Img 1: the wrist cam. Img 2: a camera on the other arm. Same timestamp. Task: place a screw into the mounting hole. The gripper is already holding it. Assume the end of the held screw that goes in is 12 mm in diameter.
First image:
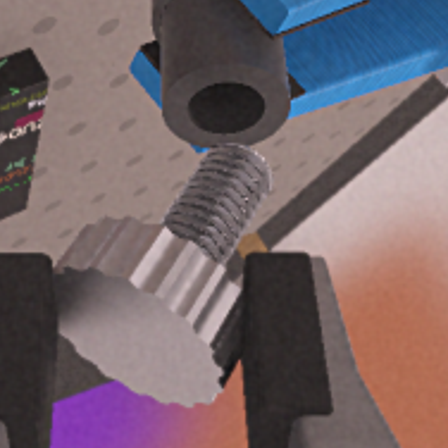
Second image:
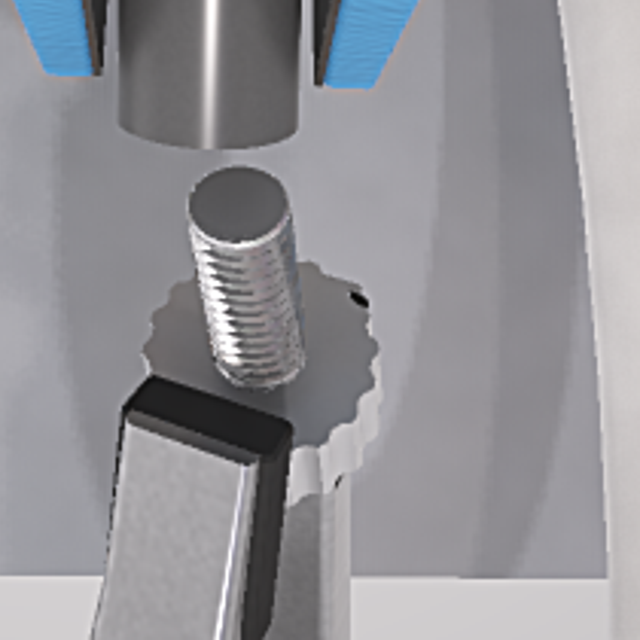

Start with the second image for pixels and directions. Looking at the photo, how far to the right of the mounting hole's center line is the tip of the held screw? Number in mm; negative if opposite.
3.7

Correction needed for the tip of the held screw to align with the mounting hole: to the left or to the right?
left

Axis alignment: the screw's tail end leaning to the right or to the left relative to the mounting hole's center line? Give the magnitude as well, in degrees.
7.2° right

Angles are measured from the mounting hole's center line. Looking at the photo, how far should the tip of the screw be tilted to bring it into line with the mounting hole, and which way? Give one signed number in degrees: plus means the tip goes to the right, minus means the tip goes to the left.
7.2°

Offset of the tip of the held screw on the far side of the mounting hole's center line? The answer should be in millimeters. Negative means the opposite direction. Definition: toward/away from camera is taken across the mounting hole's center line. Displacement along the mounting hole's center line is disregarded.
-3.6

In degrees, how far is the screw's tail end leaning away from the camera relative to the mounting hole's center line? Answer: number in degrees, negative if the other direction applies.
28.6

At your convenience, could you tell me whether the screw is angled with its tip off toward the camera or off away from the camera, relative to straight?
Toward
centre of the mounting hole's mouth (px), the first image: [226, 108]
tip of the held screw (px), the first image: [241, 167]
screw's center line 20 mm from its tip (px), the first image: [182, 257]
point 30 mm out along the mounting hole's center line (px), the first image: [237, 267]
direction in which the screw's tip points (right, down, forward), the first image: [0.48, -0.64, 0.60]
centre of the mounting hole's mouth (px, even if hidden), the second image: [206, 119]
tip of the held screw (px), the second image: [237, 203]
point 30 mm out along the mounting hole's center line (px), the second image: [199, 372]
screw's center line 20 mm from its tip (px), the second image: [254, 316]
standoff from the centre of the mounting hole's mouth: 8.3 mm
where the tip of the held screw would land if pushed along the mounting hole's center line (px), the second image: [239, 131]
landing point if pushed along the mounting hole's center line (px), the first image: [238, 127]
